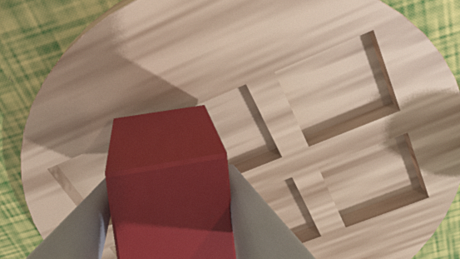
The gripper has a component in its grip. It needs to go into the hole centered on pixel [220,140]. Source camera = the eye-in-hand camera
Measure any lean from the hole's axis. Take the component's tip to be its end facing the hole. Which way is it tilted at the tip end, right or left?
left
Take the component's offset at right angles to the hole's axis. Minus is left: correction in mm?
22 mm
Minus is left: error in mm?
-22 mm
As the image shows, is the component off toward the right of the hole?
No
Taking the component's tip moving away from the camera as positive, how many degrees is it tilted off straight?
12°
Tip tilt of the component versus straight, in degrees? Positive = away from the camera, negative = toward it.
+12°
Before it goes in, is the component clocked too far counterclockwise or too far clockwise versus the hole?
clockwise
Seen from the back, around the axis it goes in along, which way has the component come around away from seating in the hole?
Clockwise
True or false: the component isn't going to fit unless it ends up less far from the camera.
False
